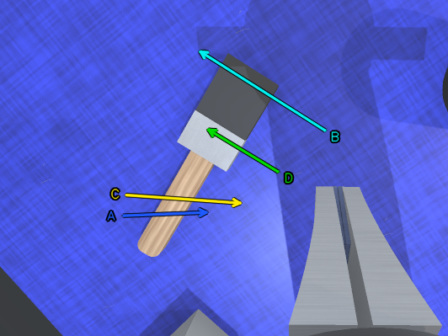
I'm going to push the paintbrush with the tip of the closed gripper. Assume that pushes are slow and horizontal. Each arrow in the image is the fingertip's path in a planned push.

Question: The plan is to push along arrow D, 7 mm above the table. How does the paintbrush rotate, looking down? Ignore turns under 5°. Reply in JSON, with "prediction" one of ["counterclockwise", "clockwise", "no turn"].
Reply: {"prediction": "counterclockwise"}
